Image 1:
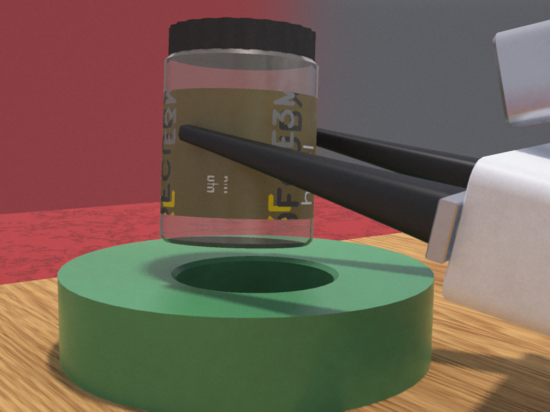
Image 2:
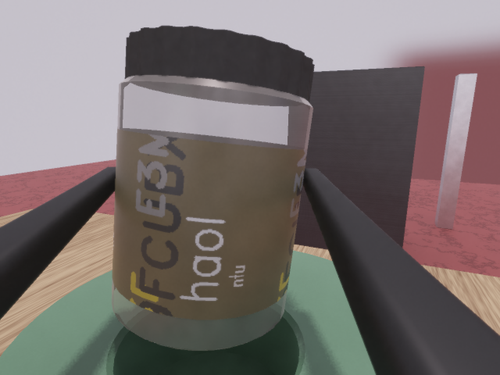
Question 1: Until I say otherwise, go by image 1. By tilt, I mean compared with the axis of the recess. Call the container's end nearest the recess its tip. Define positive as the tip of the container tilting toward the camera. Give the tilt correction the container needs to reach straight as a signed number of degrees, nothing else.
-6
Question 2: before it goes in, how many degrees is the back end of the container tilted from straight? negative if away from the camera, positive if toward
-6°
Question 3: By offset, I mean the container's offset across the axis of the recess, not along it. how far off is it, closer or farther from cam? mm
farther, 0.9 mm
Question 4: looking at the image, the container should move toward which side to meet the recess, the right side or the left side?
the right side
